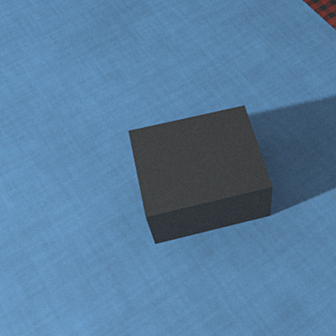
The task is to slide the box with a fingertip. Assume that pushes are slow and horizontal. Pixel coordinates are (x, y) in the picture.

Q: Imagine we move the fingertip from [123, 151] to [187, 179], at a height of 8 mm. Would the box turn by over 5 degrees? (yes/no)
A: no
